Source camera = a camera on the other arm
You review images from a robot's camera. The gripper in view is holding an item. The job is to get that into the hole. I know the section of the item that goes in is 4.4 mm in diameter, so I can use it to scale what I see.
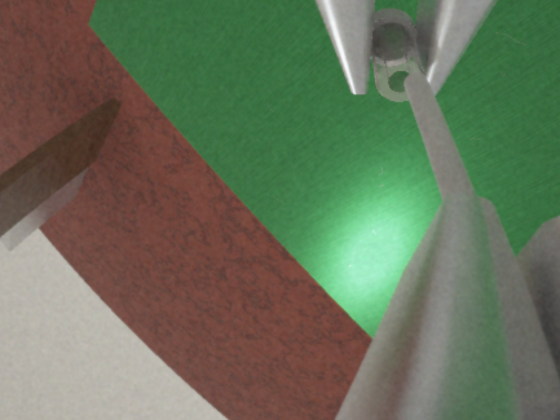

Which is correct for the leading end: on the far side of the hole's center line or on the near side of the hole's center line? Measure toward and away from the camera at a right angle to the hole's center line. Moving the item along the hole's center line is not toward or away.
Near side
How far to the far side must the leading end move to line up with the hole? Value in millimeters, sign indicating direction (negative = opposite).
5
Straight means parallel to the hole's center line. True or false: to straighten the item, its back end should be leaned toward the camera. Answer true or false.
false
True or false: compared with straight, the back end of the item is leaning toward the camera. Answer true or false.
true
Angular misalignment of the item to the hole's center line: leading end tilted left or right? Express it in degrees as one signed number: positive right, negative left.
-3.1
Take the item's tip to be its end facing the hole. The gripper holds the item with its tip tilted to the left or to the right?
The tip is tilted to the left.
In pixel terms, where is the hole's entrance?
(400, 81)
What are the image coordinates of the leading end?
(415, 82)
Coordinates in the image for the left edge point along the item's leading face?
(404, 85)
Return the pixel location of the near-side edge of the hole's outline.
(397, 71)
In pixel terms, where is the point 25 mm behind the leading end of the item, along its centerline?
(447, 165)
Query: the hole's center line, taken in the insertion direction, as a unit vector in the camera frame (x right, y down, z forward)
[0.00, -0.67, 0.74]
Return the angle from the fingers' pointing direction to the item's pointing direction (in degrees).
10.8°
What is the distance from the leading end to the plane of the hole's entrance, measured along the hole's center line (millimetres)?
10 mm
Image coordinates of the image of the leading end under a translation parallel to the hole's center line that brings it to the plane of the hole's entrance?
(408, 56)
